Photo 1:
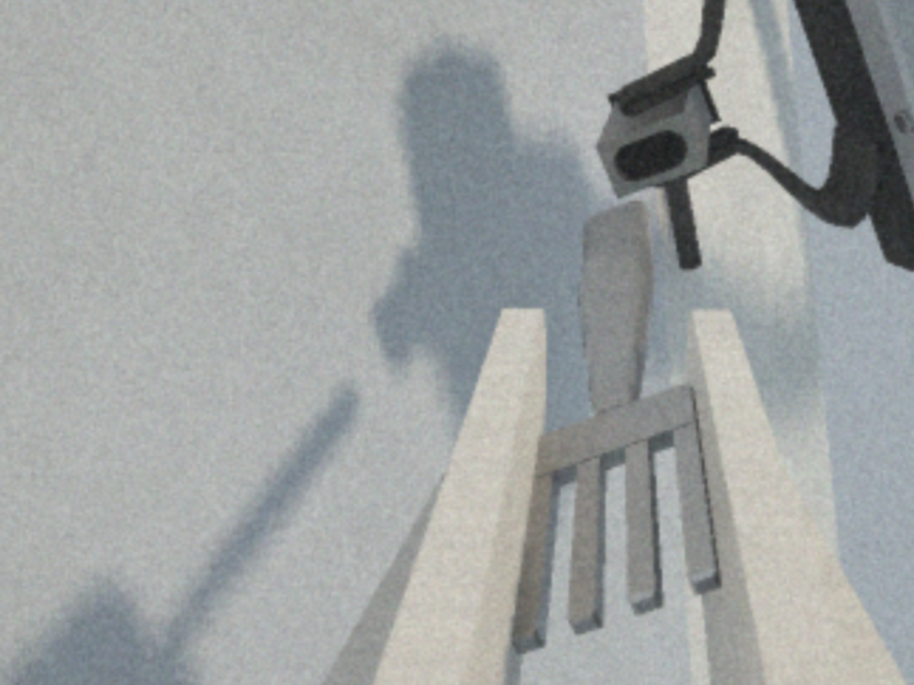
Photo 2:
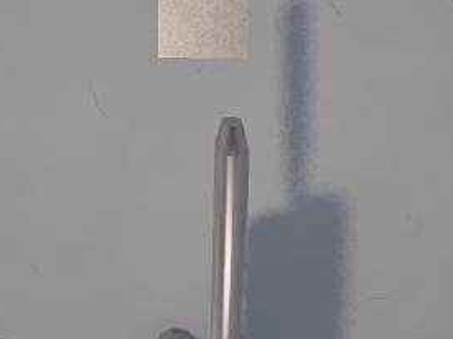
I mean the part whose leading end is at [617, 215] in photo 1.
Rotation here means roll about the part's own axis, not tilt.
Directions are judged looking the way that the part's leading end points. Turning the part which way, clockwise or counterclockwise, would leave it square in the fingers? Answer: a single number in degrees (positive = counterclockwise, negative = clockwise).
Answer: -22

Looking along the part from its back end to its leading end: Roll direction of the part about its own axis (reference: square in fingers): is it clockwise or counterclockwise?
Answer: counterclockwise
